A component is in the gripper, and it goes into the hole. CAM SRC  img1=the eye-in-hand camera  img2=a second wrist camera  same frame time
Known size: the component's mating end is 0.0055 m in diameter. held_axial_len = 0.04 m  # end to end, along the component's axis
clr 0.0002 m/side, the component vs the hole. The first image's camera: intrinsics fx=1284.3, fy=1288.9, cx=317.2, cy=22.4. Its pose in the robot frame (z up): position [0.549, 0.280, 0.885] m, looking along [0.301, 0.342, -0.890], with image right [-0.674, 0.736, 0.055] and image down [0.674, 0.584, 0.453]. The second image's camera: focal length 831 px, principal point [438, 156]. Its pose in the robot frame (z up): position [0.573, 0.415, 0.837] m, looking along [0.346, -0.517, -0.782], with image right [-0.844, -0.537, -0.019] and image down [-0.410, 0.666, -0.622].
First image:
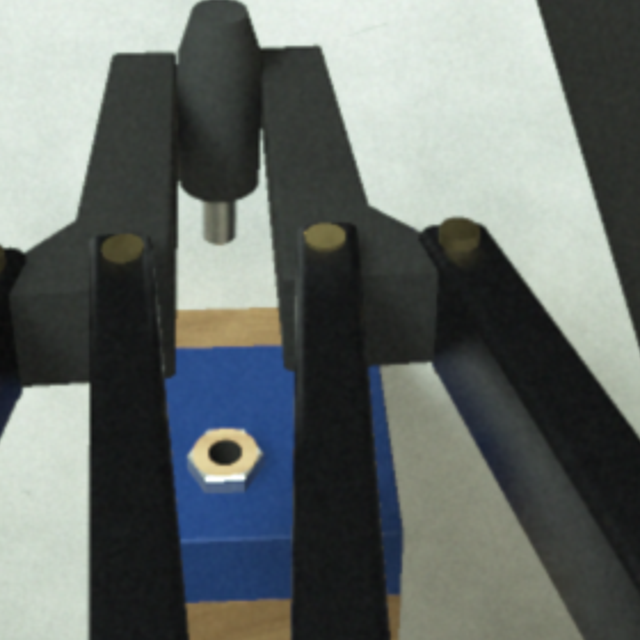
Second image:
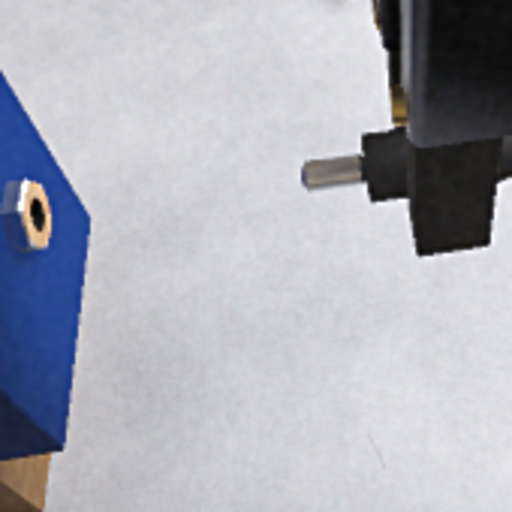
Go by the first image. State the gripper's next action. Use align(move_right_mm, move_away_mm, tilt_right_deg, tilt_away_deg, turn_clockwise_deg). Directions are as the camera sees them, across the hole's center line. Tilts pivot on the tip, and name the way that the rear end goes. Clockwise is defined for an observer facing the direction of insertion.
align(0.0, 0.0, -1, 2, 0)
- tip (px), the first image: [219, 237]
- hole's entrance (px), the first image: [225, 452]
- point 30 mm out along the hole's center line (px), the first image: [221, 312]
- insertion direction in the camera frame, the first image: [-0.01, 0.89, 0.45]
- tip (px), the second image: [302, 177]
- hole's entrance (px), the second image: [37, 214]
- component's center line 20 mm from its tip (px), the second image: [417, 161]
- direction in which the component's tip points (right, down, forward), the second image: [-0.99, 0.14, -0.05]
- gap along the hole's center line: 45 mm
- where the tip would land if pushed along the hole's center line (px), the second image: [37, 214]
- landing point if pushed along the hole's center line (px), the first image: [225, 452]

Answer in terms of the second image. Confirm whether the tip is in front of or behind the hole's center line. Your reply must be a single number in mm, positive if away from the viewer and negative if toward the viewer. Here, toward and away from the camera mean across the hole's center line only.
0
